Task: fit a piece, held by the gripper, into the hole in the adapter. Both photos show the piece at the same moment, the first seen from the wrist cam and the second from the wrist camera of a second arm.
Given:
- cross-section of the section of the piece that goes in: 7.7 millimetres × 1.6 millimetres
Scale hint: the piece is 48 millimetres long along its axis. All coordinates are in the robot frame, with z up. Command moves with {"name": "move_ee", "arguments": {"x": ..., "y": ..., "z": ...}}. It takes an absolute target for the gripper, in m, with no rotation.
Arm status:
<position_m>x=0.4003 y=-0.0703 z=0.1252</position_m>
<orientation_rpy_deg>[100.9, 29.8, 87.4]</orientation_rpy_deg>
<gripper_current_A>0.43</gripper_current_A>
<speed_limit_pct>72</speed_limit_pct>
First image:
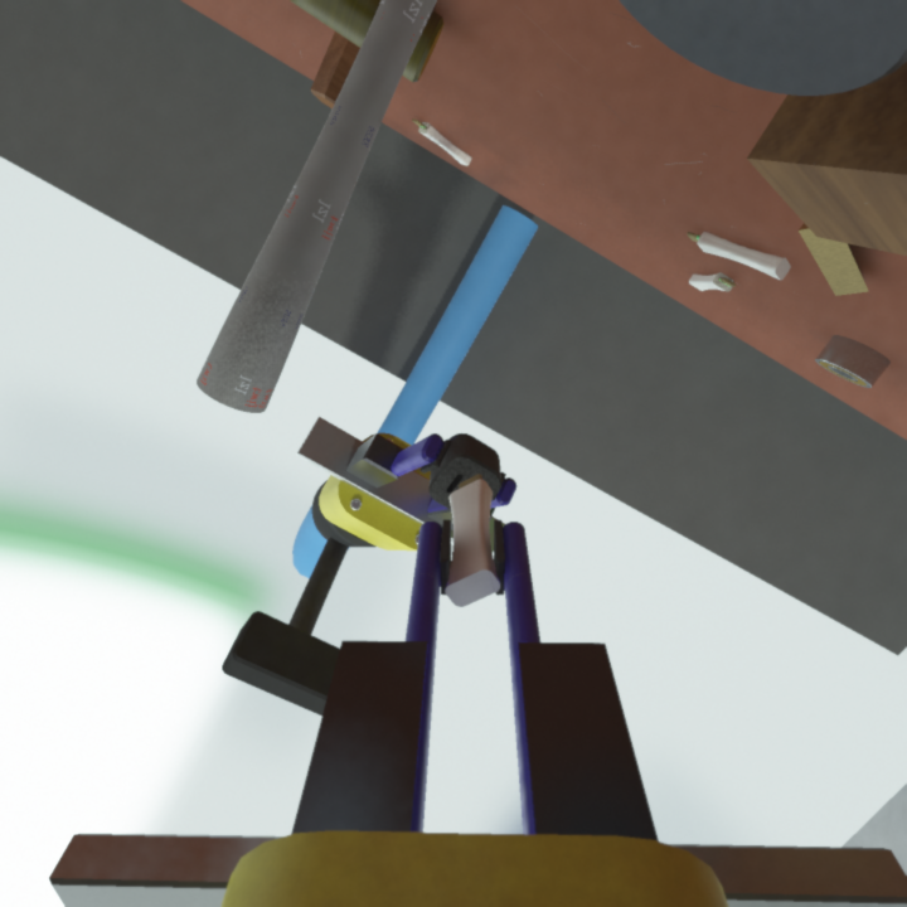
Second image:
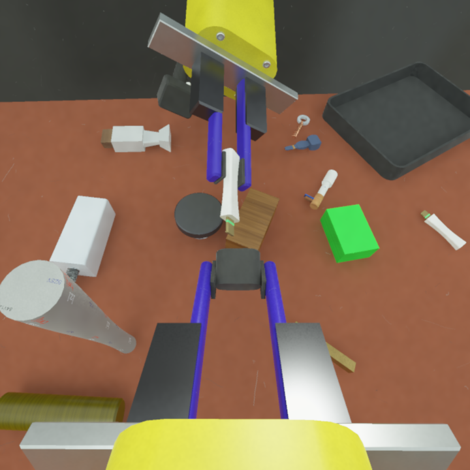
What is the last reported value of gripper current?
0.43 A

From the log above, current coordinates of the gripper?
x=0.4003 y=-0.0703 z=0.1252
